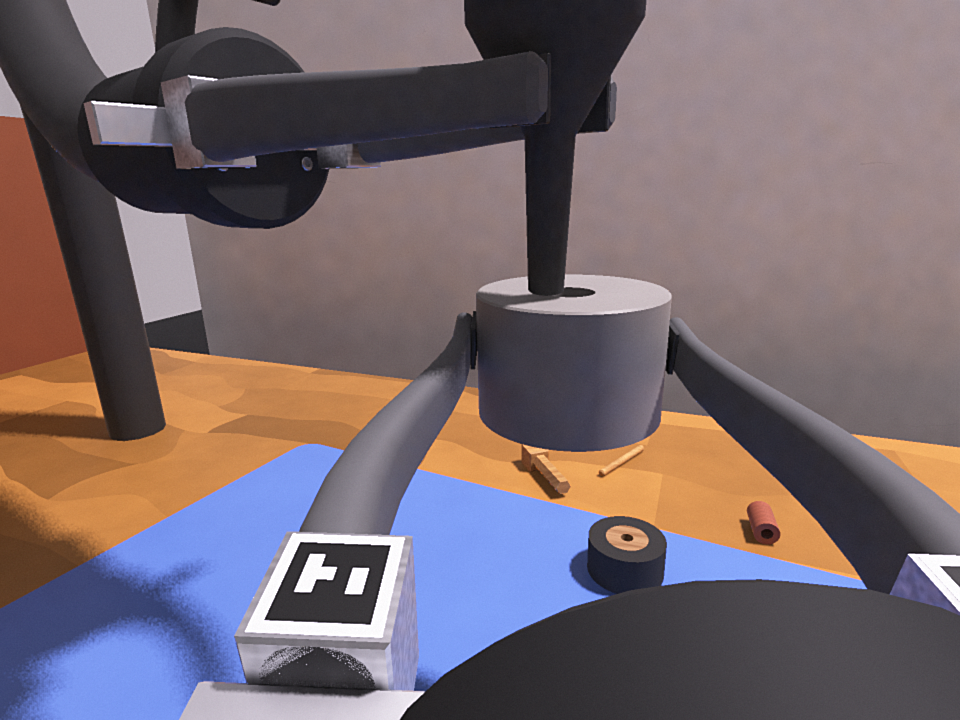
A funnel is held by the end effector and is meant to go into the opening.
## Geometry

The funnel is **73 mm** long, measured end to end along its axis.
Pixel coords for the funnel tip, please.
(545, 289)

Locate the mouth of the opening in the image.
(569, 292)

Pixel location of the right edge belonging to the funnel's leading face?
(563, 289)

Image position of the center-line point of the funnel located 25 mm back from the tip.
(548, 196)

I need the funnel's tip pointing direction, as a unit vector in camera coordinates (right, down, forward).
[0.03, 0.88, 0.48]

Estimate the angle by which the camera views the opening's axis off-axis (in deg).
79

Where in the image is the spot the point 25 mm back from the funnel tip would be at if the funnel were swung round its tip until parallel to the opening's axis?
(547, 194)

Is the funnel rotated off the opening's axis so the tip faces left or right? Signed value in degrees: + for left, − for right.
1

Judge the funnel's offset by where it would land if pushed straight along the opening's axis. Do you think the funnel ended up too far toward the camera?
Yes

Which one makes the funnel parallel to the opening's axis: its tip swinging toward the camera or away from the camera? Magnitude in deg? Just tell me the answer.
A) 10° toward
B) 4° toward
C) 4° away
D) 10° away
A

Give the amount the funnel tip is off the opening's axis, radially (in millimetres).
9
